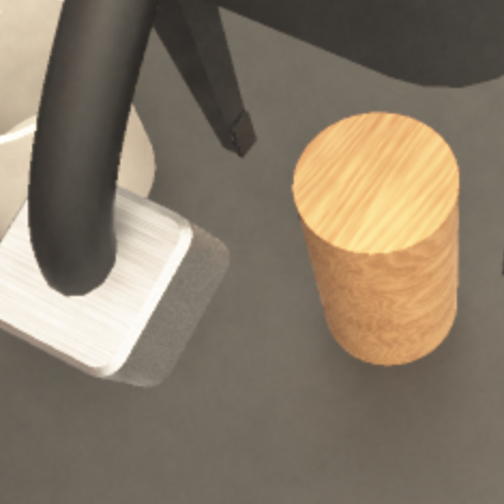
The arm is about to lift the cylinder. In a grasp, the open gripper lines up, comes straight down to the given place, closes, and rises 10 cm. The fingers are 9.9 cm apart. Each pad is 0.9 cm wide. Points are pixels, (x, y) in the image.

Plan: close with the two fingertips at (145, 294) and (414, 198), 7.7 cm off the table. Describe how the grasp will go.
A finger hits the cylinder on the way in.
